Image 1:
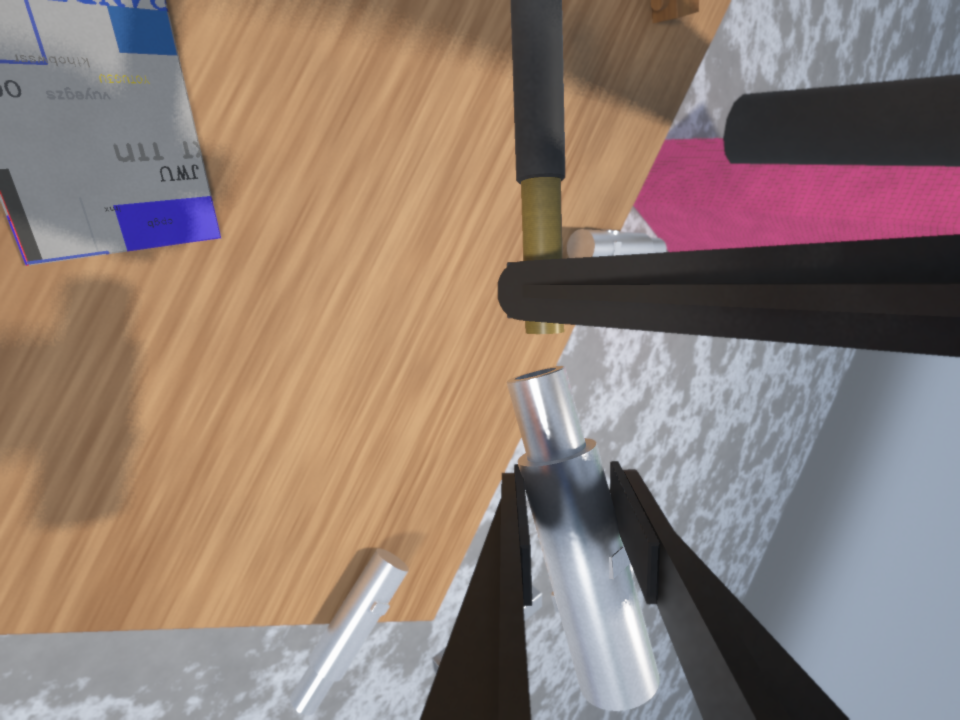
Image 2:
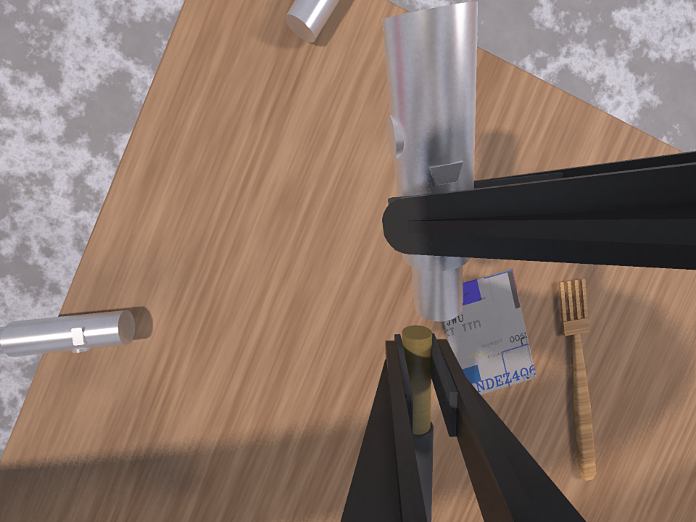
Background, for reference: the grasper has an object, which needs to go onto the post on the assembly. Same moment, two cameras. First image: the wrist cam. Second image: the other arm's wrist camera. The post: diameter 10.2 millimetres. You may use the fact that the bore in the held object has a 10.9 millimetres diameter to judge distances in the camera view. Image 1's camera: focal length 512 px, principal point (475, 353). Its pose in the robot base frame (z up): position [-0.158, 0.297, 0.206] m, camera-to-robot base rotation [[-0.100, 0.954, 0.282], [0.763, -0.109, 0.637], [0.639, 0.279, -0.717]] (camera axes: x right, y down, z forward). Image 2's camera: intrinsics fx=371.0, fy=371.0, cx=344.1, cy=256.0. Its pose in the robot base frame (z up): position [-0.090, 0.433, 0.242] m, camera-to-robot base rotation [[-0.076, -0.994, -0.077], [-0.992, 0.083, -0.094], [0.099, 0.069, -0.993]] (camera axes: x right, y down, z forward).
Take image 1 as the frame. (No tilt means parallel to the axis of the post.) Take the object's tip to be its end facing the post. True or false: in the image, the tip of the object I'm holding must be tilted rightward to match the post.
True
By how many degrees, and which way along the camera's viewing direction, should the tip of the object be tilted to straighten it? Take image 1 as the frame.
3° toward the camera
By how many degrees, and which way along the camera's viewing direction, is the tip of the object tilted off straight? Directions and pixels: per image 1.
3° away from the camera
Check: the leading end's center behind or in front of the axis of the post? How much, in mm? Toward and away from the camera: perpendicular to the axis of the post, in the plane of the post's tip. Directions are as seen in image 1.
in front, 6.4 mm
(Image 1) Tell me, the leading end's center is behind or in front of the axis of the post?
in front
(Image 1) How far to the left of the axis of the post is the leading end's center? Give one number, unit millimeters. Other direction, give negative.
2.7
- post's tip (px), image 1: (544, 332)
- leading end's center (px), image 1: (535, 373)
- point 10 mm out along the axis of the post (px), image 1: (545, 369)
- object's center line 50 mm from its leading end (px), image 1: (586, 559)
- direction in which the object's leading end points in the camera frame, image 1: [-0.27, -0.96, -0.04]
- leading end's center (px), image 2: (438, 306)
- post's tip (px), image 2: (416, 332)
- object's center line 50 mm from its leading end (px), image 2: (433, 158)
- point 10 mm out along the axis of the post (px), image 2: (417, 305)
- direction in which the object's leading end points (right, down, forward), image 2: [0.15, 0.86, 0.49]
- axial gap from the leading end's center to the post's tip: 9.9 mm
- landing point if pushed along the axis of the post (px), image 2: (437, 333)
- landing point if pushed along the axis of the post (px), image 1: (534, 334)
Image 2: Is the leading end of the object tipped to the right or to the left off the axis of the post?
right
